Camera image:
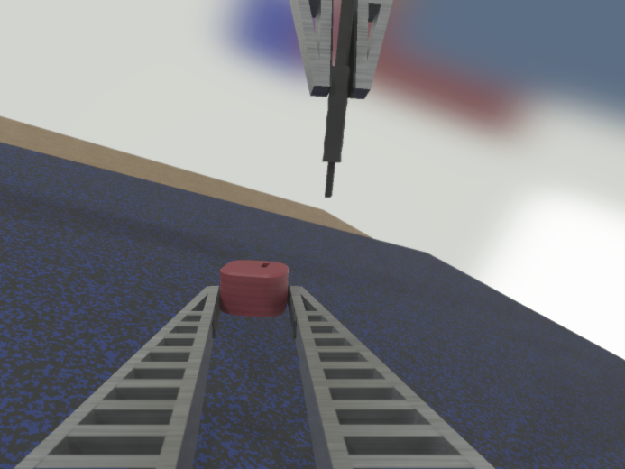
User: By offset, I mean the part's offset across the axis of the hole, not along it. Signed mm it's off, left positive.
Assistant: -22.0 mm
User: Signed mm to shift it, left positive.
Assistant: 22.0 mm
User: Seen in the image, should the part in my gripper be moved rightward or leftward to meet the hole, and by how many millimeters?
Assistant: Leftward, 22.0 mm
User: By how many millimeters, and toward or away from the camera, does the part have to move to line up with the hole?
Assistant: 8.9 mm away from the camera.
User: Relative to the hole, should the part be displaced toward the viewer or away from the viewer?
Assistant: Away from the viewer
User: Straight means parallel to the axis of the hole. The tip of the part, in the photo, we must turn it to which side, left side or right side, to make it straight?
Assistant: right
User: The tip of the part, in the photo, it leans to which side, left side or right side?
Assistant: left
